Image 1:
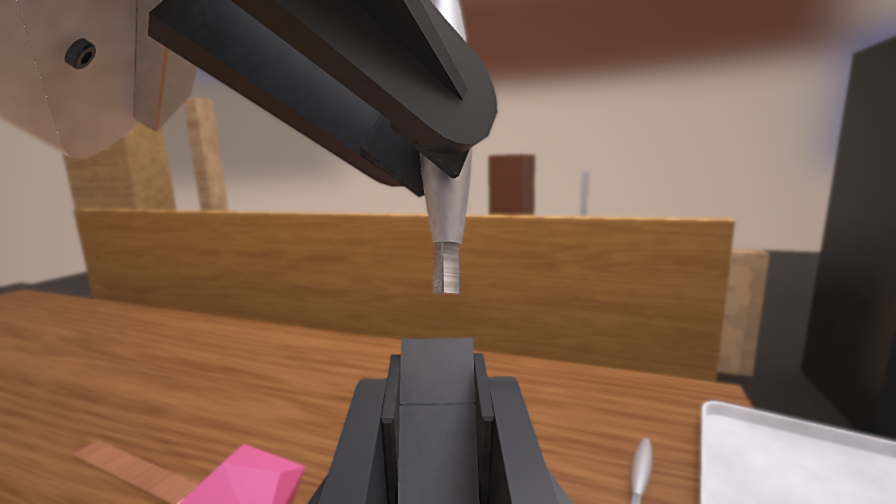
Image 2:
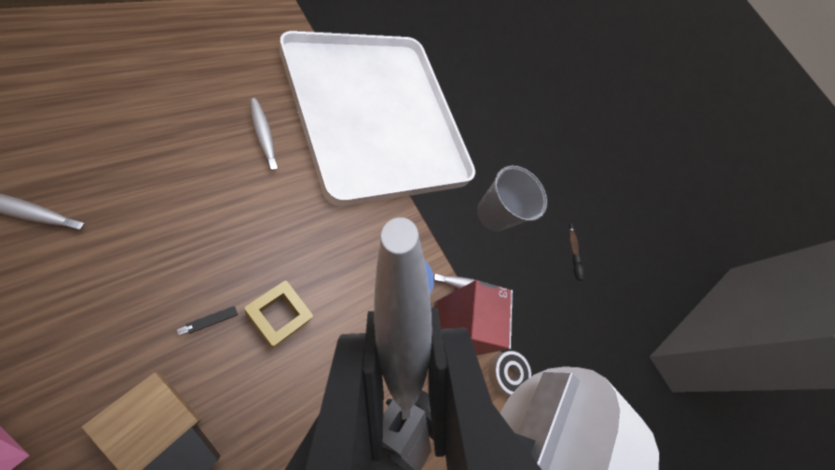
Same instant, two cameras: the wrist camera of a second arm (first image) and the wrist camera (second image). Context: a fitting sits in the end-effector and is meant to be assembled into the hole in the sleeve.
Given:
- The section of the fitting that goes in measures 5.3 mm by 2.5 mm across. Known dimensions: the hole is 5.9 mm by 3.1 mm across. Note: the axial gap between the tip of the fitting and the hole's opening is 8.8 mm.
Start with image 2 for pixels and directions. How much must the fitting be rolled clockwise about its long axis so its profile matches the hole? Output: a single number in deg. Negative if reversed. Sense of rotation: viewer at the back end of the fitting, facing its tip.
32

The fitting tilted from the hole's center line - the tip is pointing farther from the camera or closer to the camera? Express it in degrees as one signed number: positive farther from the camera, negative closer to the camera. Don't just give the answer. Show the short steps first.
Tip at (406, 409)
50 mm back along its center line: (403, 323)
If it were straight, that would be at (380, 310)
The difference has a component of 18.1 px closer to the camera
At about 5.05 px/mm, that's 18.1 / 5.05 = 3.6 mm
Its back end leans asin(3.6 / 50) = 4° that way, so its tip points farther from the camera
So: 4

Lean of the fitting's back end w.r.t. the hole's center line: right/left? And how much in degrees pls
3° right
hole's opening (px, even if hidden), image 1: (437, 342)
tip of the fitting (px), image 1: (448, 293)
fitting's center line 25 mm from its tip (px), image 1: (446, 174)
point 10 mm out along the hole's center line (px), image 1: (436, 291)
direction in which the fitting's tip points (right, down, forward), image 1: [0.01, 0.97, -0.25]
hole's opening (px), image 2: (398, 422)
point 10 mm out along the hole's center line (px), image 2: (394, 410)
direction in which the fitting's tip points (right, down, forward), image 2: [-0.01, 0.64, 0.77]
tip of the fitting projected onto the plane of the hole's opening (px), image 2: (409, 419)
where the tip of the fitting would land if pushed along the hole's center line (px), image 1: (449, 340)

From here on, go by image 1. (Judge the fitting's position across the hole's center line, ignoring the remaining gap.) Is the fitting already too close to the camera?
Yes

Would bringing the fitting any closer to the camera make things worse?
Yes
